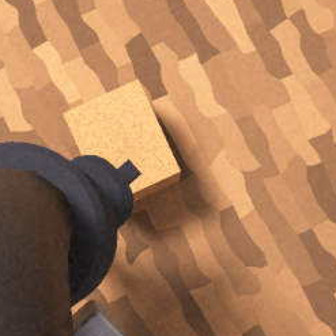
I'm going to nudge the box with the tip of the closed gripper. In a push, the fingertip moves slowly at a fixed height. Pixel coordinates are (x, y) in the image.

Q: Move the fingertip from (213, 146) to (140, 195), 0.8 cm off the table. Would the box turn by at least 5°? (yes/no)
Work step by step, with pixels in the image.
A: In the image, it goes mostly left.
The center of mass is at (125, 149). Projected to the push's height, it's at (127, 154).
The push's line passes below the center of mass.
Pushing left, below the center of mass, turns it clockwise.
Answer: yes
